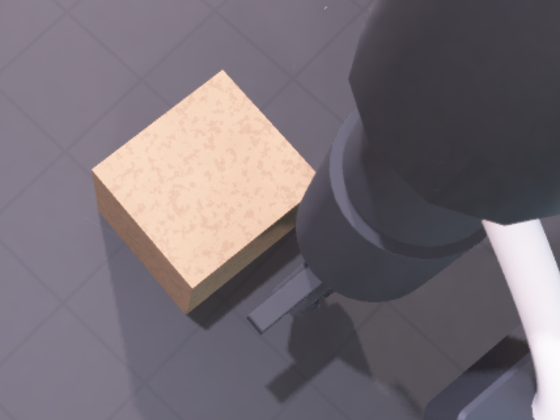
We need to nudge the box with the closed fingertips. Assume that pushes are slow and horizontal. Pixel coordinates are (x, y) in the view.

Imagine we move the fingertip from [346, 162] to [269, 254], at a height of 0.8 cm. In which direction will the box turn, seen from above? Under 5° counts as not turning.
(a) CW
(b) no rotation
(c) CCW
a
